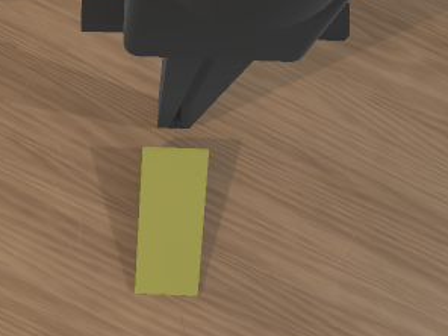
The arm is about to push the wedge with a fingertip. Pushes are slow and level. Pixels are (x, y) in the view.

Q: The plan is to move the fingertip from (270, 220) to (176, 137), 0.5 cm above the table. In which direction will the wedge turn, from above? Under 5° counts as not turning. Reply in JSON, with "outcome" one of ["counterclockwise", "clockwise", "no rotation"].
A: {"outcome": "counterclockwise"}
